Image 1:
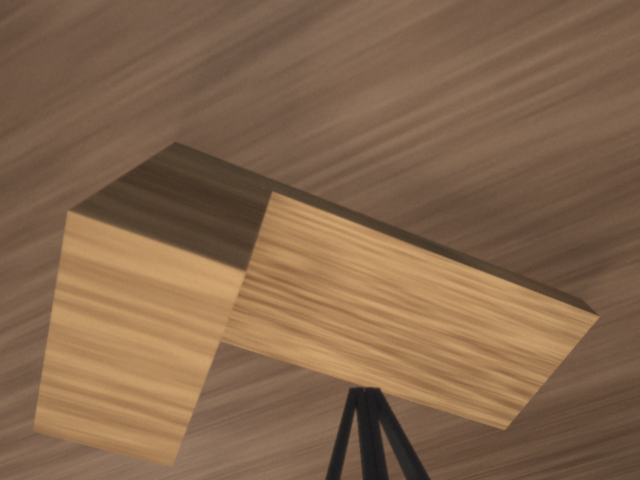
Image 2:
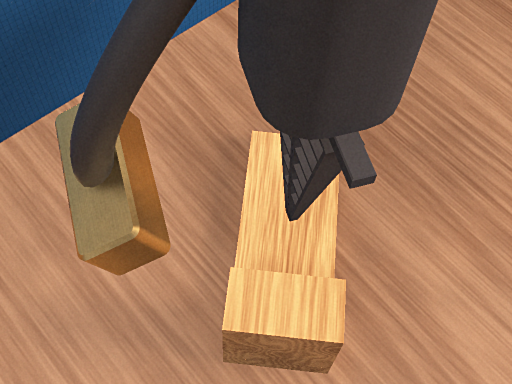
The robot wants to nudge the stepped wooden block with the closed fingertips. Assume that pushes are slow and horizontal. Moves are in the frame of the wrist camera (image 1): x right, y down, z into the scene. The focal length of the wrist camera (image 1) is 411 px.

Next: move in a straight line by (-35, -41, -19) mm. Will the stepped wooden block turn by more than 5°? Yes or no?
Yes

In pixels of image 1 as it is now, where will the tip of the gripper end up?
(180, 207)
